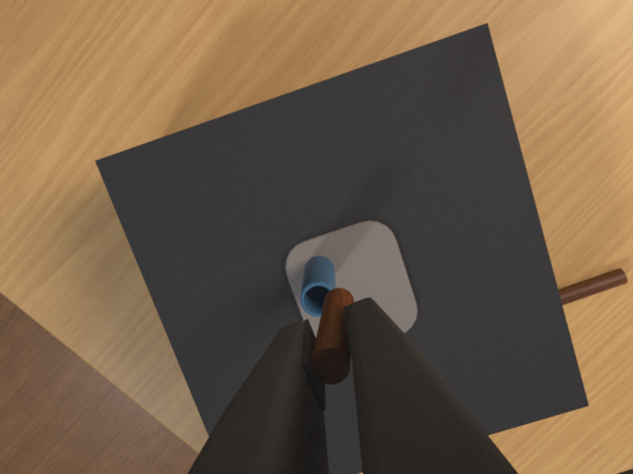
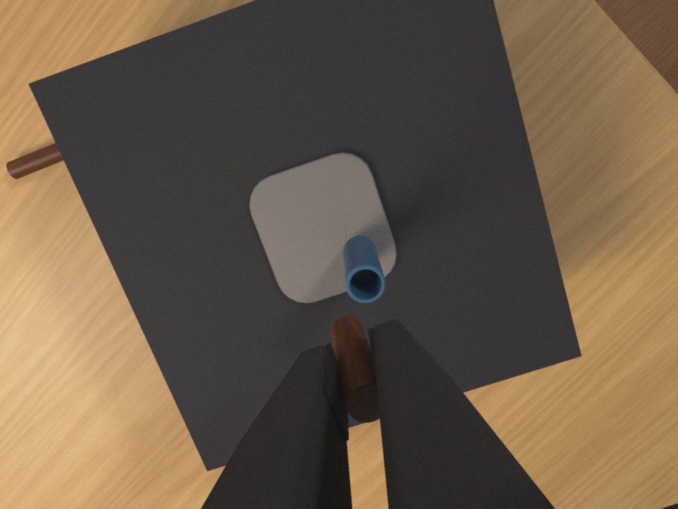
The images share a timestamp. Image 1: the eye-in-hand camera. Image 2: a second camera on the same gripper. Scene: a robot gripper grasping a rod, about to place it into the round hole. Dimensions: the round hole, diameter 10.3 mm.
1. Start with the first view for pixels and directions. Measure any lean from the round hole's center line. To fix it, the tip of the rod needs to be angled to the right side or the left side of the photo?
It needs to be angled to the left side.
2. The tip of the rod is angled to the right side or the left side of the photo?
It is angled to the right side.
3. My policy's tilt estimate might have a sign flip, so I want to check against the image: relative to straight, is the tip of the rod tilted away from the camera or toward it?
The tip is tilted toward the camera.
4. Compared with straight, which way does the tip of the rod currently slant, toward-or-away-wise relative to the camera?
Toward the camera
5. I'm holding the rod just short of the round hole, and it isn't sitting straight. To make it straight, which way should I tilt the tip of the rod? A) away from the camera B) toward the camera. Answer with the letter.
A
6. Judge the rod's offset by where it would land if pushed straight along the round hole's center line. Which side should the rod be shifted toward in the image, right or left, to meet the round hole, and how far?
Left, 7 mm
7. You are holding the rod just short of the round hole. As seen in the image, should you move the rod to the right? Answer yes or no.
No
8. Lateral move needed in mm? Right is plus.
-7 mm
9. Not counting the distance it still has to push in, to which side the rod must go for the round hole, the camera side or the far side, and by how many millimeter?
To the far side, 6 mm.
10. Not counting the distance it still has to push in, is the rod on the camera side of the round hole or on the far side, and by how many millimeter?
On the camera side, 6 mm.
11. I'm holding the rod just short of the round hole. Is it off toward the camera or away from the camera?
It's off toward the camera.
